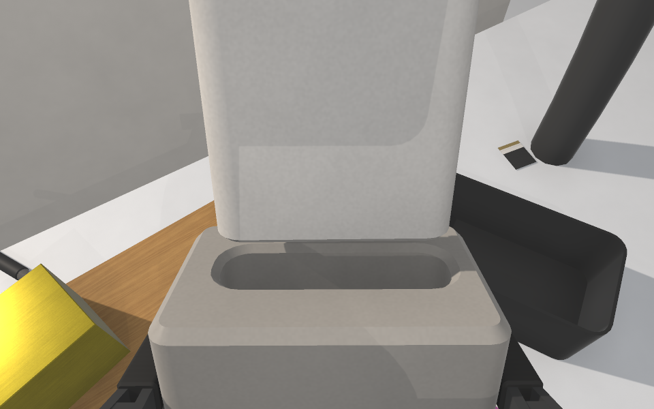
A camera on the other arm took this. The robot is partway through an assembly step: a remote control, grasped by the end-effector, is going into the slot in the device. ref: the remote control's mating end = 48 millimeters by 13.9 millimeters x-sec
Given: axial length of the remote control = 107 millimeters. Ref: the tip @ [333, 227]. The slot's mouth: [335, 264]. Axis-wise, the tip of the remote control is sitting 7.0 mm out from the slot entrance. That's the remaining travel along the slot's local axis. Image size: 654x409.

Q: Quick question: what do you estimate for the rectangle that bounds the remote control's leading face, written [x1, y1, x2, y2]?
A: [226, 214, 440, 242]
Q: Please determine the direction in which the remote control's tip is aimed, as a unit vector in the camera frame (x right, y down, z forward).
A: [0.00, 0.89, 0.45]
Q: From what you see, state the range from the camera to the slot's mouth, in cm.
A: 9.8 cm
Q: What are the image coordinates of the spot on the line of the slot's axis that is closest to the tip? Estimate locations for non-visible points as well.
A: [335, 235]
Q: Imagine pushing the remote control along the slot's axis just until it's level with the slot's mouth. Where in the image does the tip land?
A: [333, 255]
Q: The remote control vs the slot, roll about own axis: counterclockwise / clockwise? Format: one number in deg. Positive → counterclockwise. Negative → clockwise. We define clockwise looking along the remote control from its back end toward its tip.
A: 1
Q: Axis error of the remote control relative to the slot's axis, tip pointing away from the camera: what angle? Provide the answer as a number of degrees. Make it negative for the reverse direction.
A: 2
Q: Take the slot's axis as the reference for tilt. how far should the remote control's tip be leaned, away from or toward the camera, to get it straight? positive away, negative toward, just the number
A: -2°
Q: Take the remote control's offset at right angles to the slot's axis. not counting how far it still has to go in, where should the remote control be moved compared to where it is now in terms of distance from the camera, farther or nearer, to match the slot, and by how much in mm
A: nearer, 3 mm
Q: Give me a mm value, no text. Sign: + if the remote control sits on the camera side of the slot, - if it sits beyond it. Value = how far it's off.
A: -3
